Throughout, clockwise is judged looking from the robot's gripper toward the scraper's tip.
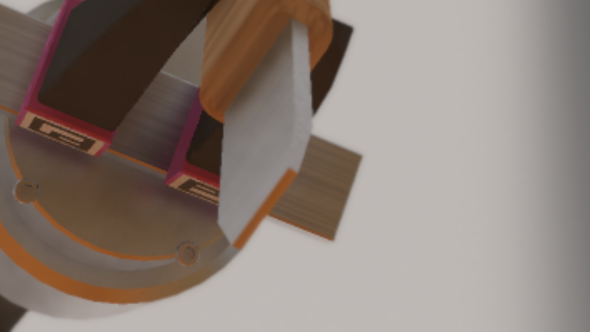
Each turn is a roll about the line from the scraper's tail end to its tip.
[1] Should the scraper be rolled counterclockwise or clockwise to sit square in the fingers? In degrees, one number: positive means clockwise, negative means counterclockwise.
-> 9
